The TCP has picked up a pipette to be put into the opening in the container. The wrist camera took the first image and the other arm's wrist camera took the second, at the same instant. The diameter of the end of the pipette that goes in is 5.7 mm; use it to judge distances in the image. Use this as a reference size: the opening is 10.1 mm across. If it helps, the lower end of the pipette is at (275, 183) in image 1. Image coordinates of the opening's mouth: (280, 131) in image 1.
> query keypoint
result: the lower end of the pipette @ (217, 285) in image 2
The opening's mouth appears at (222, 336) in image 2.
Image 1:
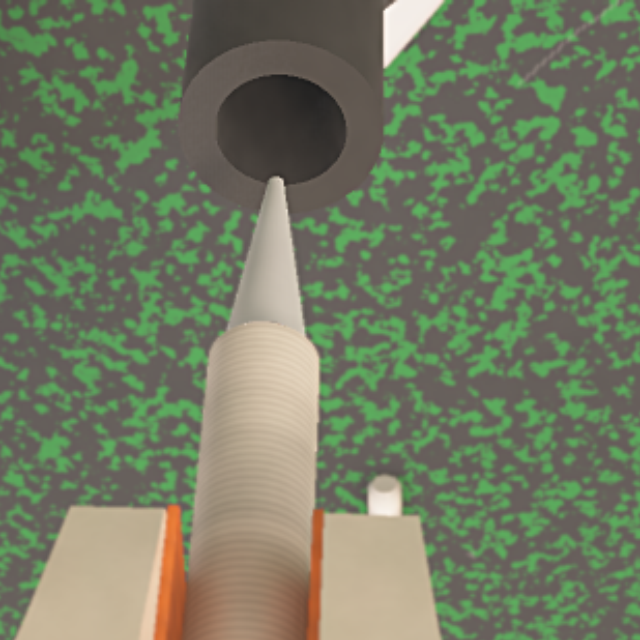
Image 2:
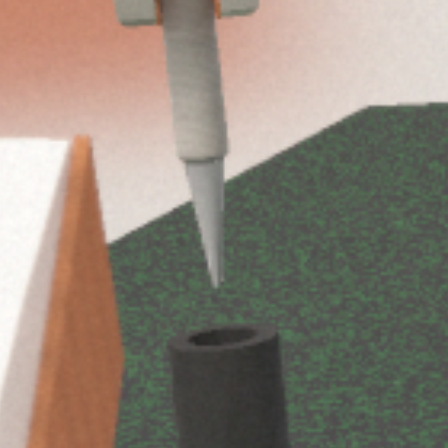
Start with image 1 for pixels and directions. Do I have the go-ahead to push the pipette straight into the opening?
Yes. It's lined up and straight, so guide it straight in.
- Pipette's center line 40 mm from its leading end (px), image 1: (246, 627)
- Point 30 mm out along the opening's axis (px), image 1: (262, 418)
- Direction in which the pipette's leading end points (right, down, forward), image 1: [0.03, -0.79, 0.61]
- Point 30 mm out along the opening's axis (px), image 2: (199, 125)
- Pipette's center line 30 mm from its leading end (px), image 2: (193, 71)
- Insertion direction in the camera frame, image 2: [0.09, 0.98, 0.20]
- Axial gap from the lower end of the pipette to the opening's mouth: 7.6 mm
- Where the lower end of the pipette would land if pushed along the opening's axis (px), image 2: (223, 338)
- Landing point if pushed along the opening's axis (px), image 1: (280, 118)
